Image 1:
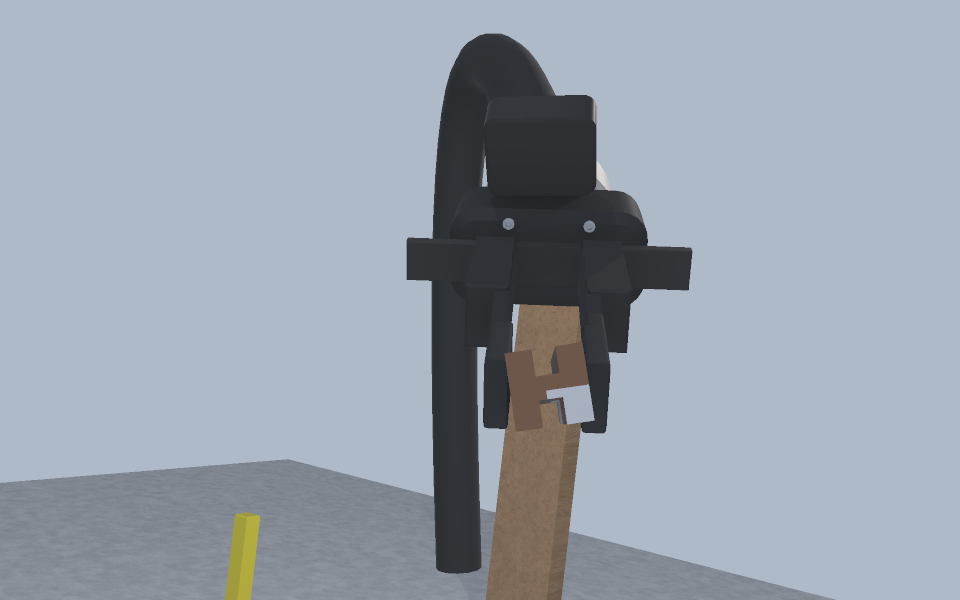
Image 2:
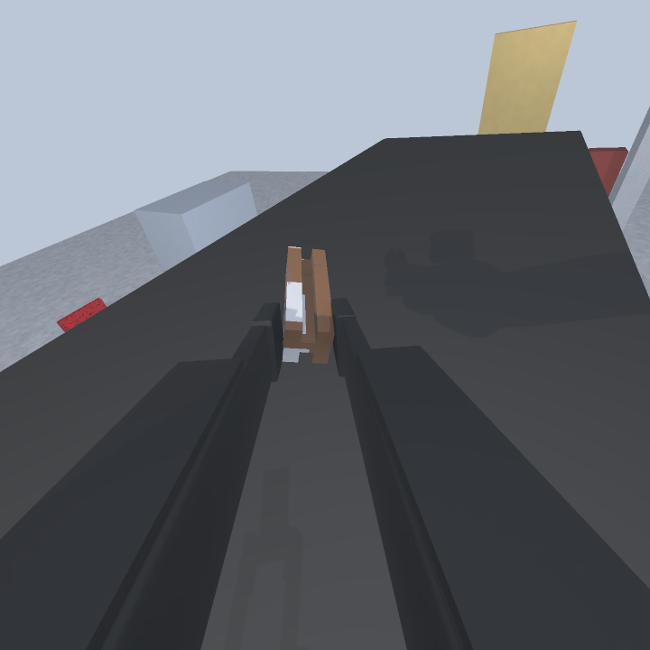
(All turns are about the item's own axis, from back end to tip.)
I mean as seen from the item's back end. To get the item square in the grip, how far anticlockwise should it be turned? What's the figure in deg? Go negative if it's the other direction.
11
